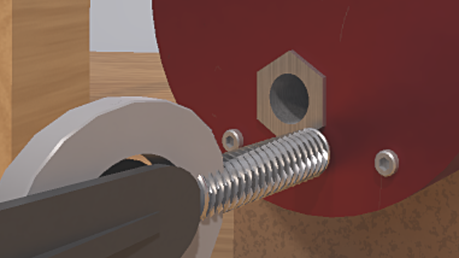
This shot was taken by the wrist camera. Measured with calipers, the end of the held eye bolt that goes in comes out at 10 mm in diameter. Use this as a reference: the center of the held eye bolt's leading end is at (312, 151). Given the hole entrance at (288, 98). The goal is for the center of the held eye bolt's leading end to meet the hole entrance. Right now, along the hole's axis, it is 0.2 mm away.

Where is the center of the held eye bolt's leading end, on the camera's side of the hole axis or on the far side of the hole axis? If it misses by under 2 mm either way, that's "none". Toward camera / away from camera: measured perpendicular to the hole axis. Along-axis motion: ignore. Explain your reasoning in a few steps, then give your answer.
Leading end at (312, 151), hole at (288, 98)
Gap along the axis ≈ 0.2 mm
Pushed straight in, it lands at (312, 151)
Its miss has a component of 10.2 px towards the camera
Scale that way ≈ 3.83 px/mm
Offset = 10.2 / 3.83 = 2.7 mm
=> camera's side
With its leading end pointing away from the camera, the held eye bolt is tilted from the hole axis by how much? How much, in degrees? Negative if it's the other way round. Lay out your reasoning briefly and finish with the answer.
If it were straight, the held eye bolt would be seen about 42° from end-on
It's seen about 43° from end-on
Its back end leans 43 - 42 = 1° away from the camera, so its leading end points towards the camera
=> -1
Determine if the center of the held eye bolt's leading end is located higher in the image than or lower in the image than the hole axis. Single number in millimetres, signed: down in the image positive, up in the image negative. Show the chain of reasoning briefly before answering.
Leading end at (312, 151), hole at (288, 98)
Gap along the axis ≈ 0.2 mm
Pushed straight in, it lands at (312, 151)
Its miss has a component of 57.4 px down in the image
Scale that way ≈ 4.98 px/mm
Offset = 57.4 / 4.98 = 11.5 mm
=> 11.5
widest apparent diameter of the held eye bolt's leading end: 48 px
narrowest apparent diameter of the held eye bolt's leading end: 37 px
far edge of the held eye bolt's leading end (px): (294, 156)
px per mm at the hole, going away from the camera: 3.8
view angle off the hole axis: 43°
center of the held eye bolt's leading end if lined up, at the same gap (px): (288, 98)
